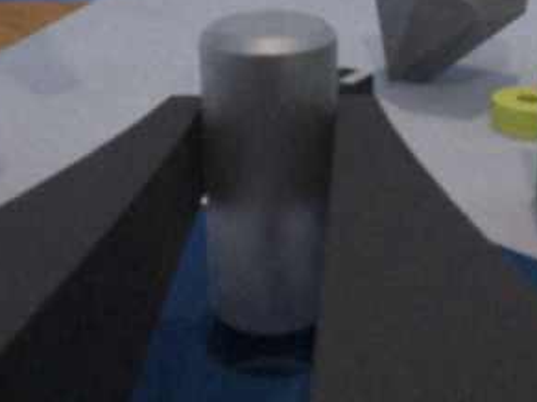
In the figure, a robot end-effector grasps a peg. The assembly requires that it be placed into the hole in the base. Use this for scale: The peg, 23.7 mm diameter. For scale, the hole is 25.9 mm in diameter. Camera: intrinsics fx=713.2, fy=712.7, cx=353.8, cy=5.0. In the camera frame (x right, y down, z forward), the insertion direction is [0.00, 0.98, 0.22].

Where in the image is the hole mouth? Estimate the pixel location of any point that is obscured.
(278, 319)

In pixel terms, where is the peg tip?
(275, 300)

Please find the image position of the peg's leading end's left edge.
(221, 304)

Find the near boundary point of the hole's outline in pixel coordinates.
(280, 369)

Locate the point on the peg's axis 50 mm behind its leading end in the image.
(269, 42)

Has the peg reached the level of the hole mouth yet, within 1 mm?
No

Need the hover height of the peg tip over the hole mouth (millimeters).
3.7 mm

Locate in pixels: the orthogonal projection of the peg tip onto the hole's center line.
(278, 302)

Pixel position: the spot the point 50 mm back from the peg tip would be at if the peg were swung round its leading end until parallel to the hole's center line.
(268, 42)

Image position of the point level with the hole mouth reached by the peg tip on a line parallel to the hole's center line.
(275, 318)

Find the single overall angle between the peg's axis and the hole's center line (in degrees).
0°
